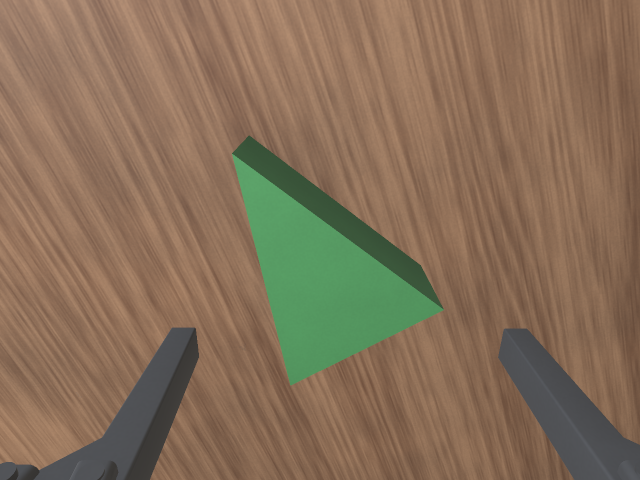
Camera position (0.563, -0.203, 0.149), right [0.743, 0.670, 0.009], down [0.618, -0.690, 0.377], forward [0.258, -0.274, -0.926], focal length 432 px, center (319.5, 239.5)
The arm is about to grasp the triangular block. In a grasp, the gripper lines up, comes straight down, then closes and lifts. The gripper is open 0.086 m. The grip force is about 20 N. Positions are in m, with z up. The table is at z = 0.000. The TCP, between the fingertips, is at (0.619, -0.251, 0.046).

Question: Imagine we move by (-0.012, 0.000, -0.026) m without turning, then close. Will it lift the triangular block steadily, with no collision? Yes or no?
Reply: Yes

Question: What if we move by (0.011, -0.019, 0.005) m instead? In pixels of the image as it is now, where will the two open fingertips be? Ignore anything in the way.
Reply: (184, 415) and (478, 415)
